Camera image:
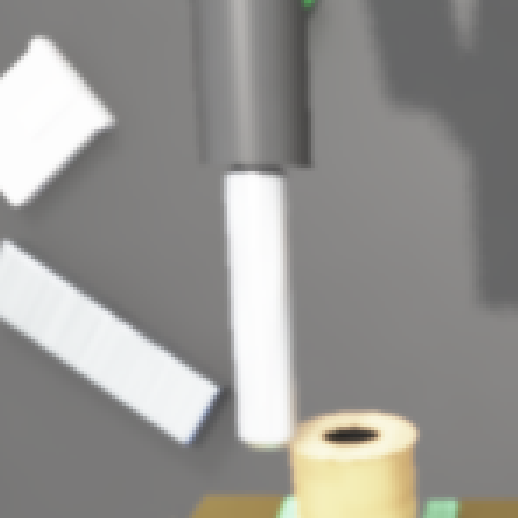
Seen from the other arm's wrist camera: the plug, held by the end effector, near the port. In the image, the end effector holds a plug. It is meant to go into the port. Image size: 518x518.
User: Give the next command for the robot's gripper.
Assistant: Swing the plug's back end 3° left and 9° toward the camera, pivoting on its tip. Shift the plug 5.7 mm right and 1.6 mm away from the camera. Then slide it straight in.
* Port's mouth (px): (351, 436)
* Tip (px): (269, 443)
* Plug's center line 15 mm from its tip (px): (258, 214)
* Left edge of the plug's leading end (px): (248, 444)
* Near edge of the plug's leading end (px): (269, 447)
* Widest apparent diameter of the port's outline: 62 px
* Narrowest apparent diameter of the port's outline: 21 px
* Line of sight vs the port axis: 70°
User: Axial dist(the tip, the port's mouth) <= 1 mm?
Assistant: Yes
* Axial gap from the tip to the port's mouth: 0.4 mm
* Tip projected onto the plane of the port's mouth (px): (270, 449)
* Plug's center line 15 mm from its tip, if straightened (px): (244, 219)
